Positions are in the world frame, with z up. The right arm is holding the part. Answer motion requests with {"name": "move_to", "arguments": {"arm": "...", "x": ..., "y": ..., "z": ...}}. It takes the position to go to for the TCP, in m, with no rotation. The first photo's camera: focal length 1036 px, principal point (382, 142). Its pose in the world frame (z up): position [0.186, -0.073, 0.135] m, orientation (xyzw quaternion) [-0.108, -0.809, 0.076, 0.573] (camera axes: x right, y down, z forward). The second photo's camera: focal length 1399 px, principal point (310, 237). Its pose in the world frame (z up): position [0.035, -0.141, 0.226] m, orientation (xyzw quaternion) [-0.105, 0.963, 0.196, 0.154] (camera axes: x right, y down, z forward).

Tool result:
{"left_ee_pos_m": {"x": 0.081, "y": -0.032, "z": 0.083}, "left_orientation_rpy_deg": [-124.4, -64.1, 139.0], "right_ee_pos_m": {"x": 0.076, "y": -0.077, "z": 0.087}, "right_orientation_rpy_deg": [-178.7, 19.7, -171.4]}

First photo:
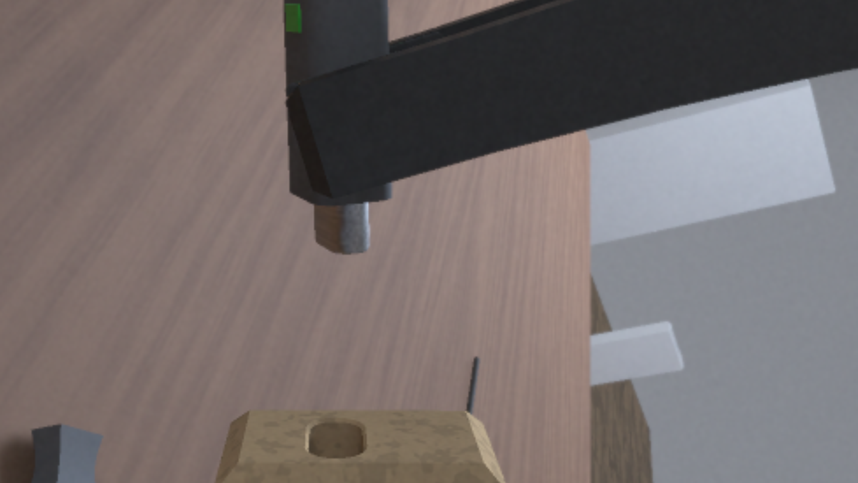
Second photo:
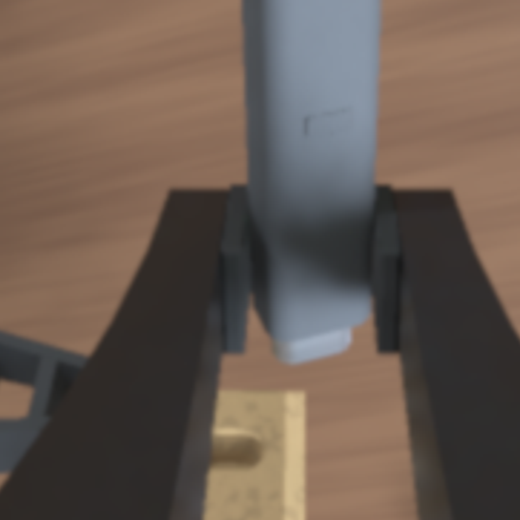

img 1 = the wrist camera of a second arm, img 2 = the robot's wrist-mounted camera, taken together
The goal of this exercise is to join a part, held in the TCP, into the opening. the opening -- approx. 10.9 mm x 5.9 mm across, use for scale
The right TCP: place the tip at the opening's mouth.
{"name": "move_to", "arguments": {"arm": "right", "x": 0.086, "y": -0.058, "z": 0.085}}
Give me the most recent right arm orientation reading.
[-178.7, 19.7, -171.4]
